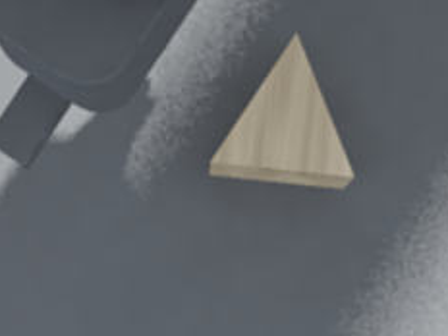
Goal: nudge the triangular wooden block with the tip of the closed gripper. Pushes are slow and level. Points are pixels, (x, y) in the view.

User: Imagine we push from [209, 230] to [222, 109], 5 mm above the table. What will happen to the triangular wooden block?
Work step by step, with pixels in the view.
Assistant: In the view, it goes mostly up.
The center of mass is at [283, 132]. Projected to the push's height, it's at [282, 136].
The push's line passes left of the center of mass.
Pushing up, left of the center of mass, turns it clockwise.
Answer: It slides, and turns clockwise by about 55° (seen from above).
